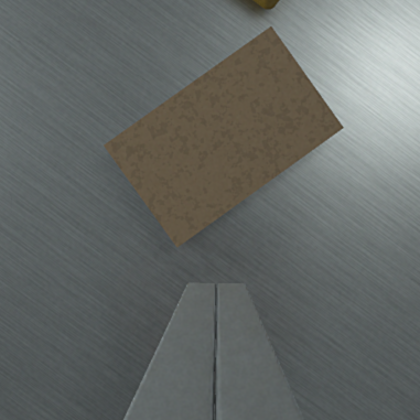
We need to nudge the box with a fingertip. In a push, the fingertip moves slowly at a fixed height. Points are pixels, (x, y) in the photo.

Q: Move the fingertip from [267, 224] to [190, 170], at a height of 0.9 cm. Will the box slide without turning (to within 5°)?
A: No

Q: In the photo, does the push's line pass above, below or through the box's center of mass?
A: Below it

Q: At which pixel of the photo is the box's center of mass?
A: [224, 139]
